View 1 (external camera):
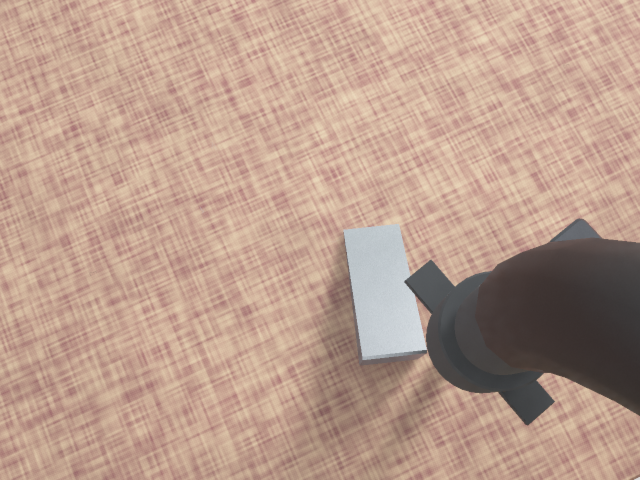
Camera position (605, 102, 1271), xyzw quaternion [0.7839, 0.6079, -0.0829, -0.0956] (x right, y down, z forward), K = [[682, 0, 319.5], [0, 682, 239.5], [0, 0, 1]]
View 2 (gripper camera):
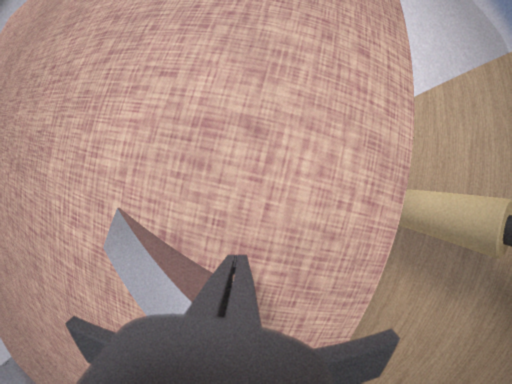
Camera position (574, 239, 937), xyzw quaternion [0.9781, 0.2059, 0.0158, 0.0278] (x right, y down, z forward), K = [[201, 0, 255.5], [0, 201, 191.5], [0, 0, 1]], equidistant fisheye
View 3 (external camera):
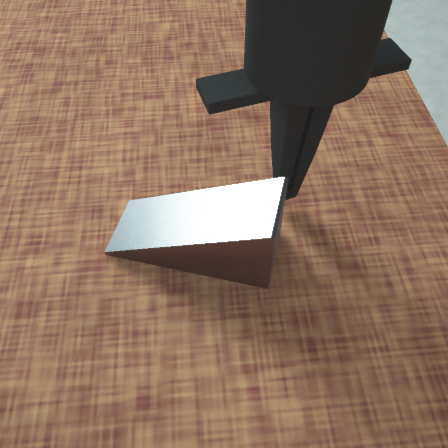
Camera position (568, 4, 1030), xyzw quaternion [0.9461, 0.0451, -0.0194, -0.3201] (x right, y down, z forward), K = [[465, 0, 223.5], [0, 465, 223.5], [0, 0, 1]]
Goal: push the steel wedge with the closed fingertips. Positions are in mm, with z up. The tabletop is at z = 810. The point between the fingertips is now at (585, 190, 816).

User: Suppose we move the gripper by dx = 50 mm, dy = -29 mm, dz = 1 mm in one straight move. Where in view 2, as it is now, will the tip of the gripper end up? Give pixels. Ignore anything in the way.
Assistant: (287, 314)

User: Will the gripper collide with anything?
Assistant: No

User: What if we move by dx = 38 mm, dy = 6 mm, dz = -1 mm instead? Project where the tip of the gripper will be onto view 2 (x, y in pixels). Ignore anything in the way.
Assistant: (294, 270)

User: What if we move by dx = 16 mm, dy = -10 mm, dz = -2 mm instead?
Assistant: (254, 277)

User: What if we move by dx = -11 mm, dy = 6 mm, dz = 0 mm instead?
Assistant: (225, 242)

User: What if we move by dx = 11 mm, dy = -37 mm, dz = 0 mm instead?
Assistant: (232, 306)
